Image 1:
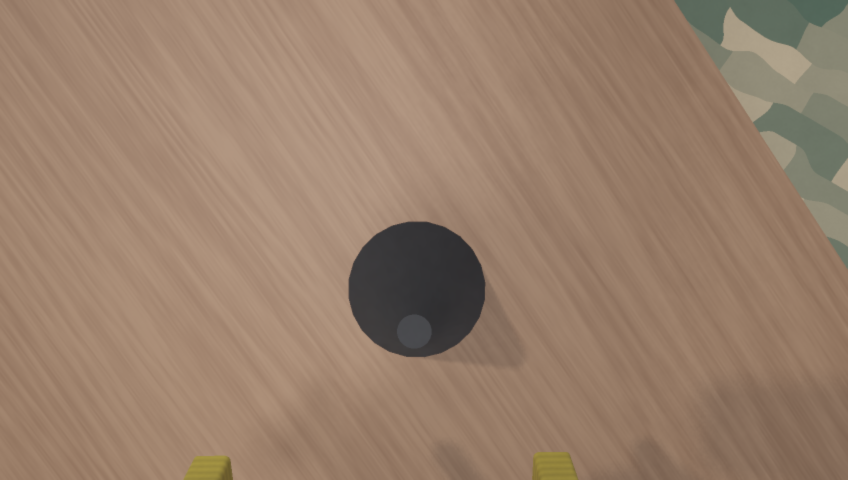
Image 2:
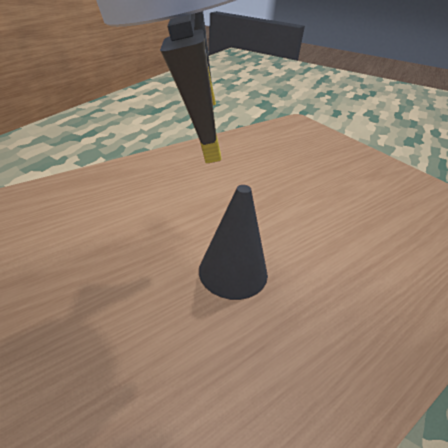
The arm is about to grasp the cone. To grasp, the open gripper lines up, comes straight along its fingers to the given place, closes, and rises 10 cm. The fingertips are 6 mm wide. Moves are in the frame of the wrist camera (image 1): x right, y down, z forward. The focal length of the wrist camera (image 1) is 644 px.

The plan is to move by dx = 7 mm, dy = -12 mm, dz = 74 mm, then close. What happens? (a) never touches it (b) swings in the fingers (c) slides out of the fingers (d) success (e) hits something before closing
c
